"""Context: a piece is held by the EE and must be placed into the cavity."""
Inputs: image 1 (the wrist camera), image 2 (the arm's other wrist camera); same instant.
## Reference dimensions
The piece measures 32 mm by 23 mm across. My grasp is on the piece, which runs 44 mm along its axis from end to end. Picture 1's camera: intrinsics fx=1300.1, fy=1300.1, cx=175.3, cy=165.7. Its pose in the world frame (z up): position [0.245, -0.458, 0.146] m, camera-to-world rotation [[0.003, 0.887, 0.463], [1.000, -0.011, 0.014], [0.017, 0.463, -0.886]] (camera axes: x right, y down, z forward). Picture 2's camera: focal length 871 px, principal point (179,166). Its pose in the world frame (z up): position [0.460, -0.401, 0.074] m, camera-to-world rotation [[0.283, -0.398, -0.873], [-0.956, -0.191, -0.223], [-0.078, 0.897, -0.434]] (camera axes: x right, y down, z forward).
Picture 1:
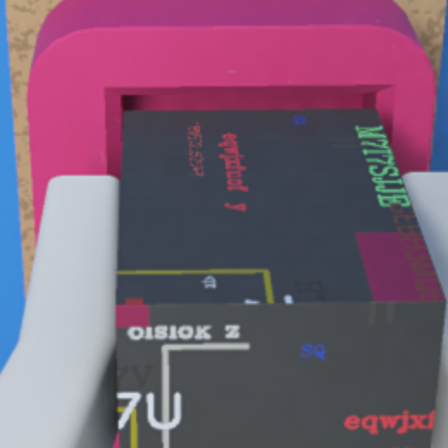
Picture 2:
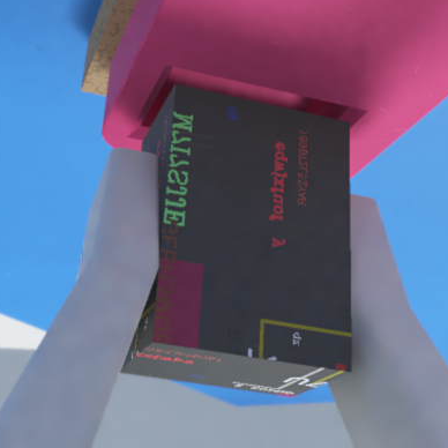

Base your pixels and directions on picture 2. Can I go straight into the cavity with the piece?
Yes. It's lined up and straight, so push it straight in.
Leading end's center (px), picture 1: (248,189)
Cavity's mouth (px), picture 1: (247,183)
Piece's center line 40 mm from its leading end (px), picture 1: (274,374)
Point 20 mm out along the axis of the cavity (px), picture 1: (259,263)
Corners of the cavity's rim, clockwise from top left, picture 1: (120,101), (379,99), (367,259), (124,262)
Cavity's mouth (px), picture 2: (241,124)
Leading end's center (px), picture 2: (241,132)
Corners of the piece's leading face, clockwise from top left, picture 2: (175,83), (349,121), (297,173), (142,141)
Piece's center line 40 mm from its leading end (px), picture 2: (230,347)
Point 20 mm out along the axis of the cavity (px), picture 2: (236,225)
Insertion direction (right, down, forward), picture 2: [0.08, -0.90, 0.43]
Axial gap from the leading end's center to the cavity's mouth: 2 mm
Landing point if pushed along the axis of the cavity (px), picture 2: (242,124)
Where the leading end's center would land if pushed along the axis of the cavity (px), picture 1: (247,183)
